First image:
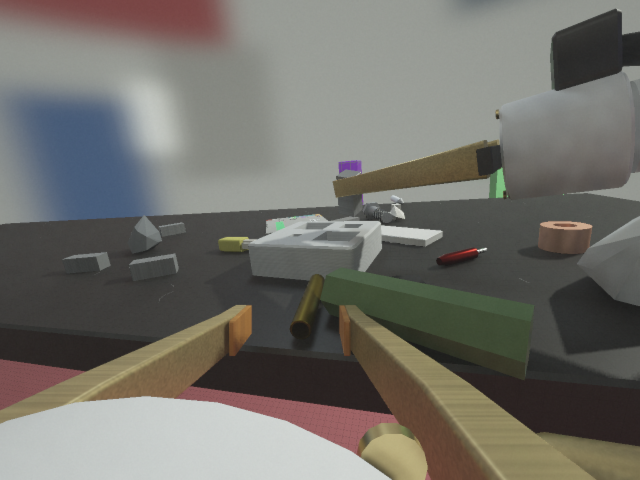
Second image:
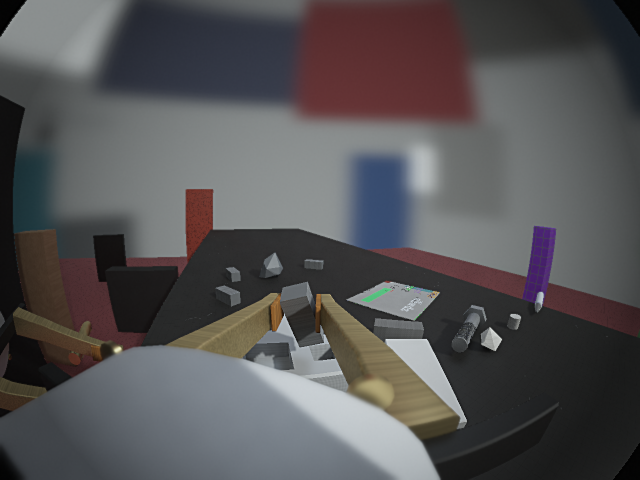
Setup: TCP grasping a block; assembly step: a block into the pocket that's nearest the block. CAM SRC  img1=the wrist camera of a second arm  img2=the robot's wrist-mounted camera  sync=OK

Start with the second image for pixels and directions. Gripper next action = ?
Swing the block's tail end 16.9° to the right and 11.7° further from the camera, pivoting on its leading end. Turn it 13.3° anticlockwise, as seen from its tail end. Shift the block 8.8 mm to the right and 5.8 mm further from the camera. Then guide it straight in.
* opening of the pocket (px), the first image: (351, 225)
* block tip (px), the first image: (350, 211)
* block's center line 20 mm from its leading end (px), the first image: (349, 191)
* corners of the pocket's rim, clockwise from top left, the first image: (338, 227), (345, 223), (363, 223), (358, 228)
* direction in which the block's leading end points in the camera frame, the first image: [0.11, 0.82, 0.56]
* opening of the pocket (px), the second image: (324, 351)
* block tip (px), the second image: (311, 337)
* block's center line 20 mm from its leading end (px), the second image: (302, 313)
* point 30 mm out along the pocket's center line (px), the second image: (326, 312)
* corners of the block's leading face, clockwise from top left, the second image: (300, 331), (323, 326), (324, 343), (299, 347)
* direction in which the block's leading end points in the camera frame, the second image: [0.26, 0.91, 0.32]
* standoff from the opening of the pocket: 15.1 mm
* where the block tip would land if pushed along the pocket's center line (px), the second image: (311, 356)
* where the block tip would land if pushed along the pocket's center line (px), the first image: (351, 228)

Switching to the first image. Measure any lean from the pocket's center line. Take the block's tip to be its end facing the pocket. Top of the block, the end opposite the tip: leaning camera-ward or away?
Camera-ward

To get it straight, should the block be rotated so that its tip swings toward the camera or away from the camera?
Toward the camera
